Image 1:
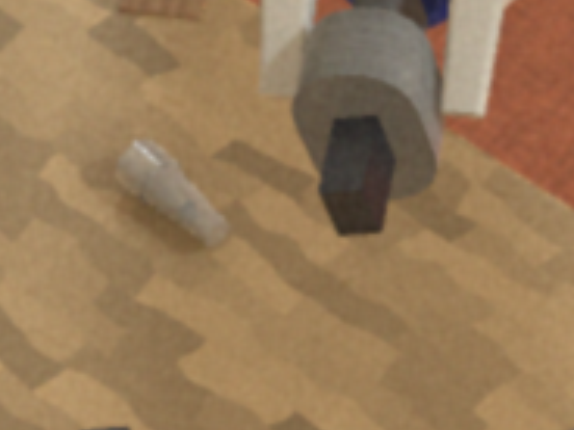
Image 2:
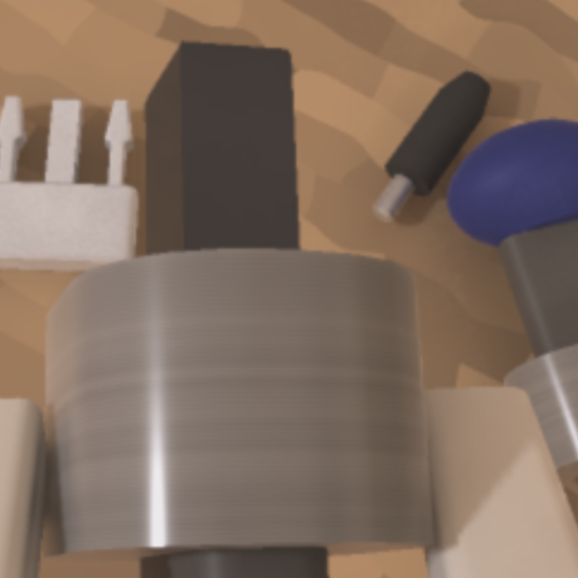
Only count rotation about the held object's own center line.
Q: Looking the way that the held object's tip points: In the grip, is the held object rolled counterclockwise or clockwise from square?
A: Clockwise

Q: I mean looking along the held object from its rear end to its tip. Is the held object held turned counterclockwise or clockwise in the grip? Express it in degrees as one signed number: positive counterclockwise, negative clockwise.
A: -15

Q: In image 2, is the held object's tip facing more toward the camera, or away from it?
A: Away
